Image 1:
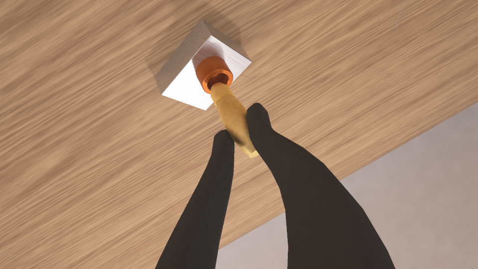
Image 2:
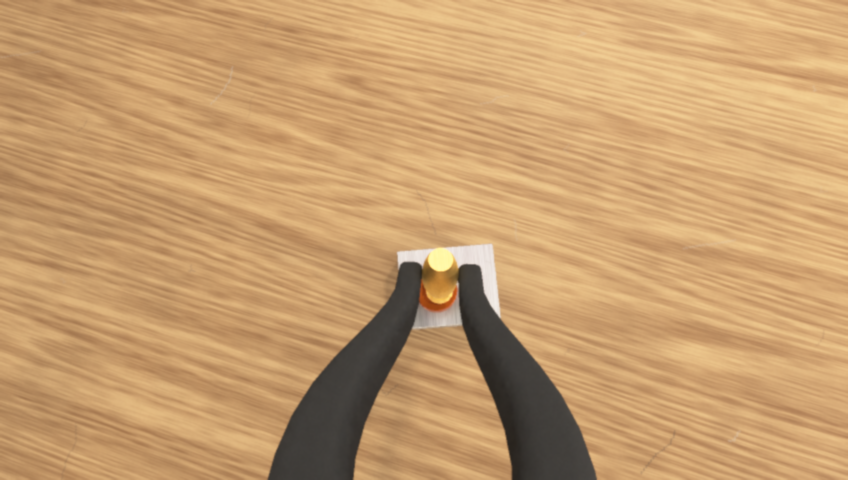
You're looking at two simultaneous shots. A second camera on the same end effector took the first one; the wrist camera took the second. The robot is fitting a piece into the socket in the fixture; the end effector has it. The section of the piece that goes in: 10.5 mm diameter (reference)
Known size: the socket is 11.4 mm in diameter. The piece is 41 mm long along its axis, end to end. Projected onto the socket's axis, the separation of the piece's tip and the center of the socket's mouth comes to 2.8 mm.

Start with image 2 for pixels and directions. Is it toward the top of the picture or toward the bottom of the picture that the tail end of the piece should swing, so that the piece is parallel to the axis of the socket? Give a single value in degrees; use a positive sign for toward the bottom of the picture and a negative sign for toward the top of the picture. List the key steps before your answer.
Leading end at [439, 292]
30 mm back along its center line: [440, 269]
If it were straight, that would be at [438, 282]
The difference has a component of 13.2 px toward the top of the picture
At about 2.93 px/mm, that's 13.2 / 2.93 = 4.5 mm
Its tail end leans asin(4.5 / 30) = 9° that way, so its leading end points toward the bottom of the picture
=> 9
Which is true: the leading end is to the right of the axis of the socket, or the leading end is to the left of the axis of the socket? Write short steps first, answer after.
Leading end at [439, 292], socket at [436, 289]
Gap along the axis ≈ 2.8 mm
Pushed straight in, it lands at [439, 293]
Its miss has a component of 3.2 px to the right
Scale that way ≈ 2.47 px/mm
Offset = 3.2 / 2.47 = 1.3 mm
=> right
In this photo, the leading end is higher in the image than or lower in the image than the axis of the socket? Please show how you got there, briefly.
Leading end at [439, 292], socket at [436, 289]
Gap along the axis ≈ 2.8 mm
Pushed straight in, it lands at [439, 293]
Its miss has a component of 3.9 px toward the bottom of the picture
Scale that way ≈ 2.47 px/mm
Offset = 3.9 / 2.47 = 1.6 mm
=> lower
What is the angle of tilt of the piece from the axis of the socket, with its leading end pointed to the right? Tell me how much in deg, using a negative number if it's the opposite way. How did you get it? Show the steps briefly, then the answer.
Leading end at [439, 292]
30 mm back along its center line: [440, 269]
If it were straight, that would be at [438, 282]
The difference has a component of 1.7 px to the right
At about 2.96 px/mm, that's 1.7 / 2.96 = 0.6 mm
Its tail end leans asin(0.6 / 30) = 1° that way, so its leading end points to the left
=> -1
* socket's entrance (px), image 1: [218, 82]
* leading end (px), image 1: [216, 86]
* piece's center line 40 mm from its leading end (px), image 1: [256, 151]
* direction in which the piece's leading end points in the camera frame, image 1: [-0.48, -0.80, 0.38]
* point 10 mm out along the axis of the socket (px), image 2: [435, 286]
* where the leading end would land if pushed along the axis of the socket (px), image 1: [214, 83]
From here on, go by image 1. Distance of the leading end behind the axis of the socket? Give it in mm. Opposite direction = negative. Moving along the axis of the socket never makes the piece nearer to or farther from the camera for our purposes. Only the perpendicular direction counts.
-1.0
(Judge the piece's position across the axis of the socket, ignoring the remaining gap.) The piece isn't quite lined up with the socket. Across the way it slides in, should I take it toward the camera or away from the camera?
away
